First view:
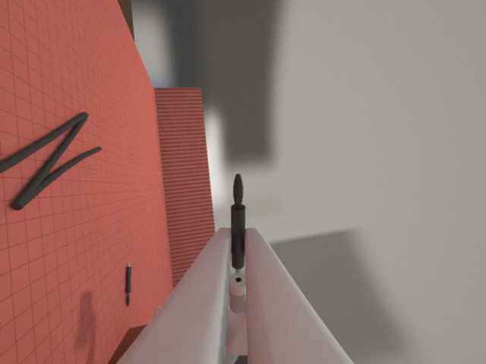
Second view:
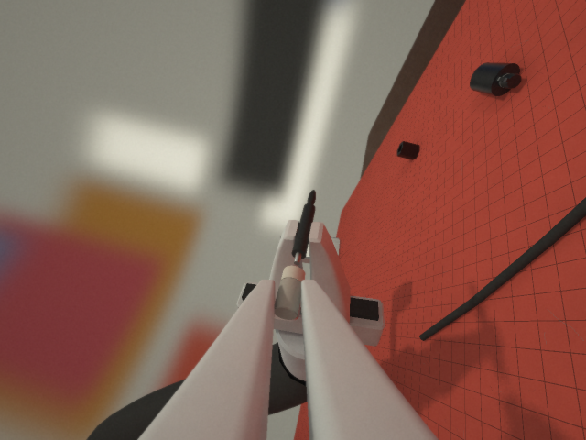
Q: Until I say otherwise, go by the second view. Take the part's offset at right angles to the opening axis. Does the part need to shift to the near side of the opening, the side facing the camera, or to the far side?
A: far
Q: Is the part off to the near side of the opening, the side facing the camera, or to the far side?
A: near
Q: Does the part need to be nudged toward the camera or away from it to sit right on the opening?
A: Away from it
